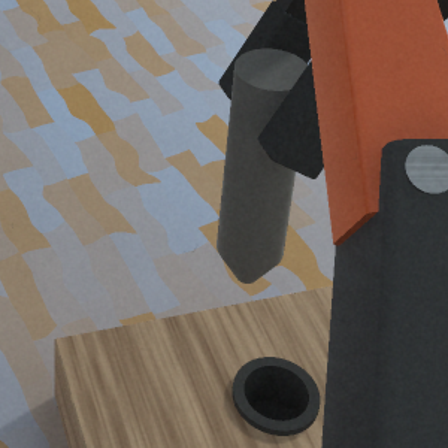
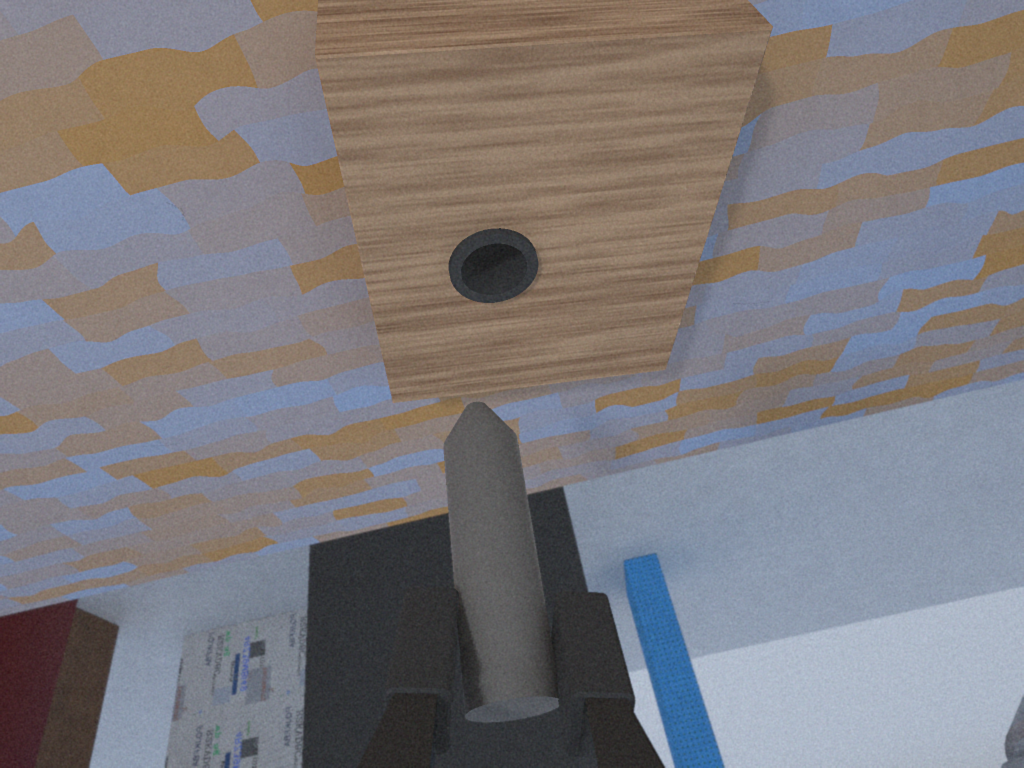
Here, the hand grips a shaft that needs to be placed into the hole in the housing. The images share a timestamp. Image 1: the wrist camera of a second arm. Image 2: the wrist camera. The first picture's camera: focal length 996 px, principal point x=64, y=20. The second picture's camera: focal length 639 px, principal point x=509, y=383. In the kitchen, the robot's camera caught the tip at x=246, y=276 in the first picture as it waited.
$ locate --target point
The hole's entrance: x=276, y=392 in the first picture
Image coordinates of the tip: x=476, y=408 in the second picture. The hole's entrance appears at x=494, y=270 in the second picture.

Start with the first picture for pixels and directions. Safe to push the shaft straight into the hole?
No. Move the shaft 14 mm right and 5 mm closer to the camera. Then guide it straight in.
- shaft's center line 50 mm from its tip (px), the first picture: x=263, y=136
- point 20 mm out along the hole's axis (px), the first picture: x=284, y=348
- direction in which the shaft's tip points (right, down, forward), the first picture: [0.01, 0.85, 0.52]
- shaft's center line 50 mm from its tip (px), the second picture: x=500, y=600
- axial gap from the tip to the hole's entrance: 41 mm
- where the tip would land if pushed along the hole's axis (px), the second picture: x=458, y=298
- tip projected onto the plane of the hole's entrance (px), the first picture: x=233, y=369
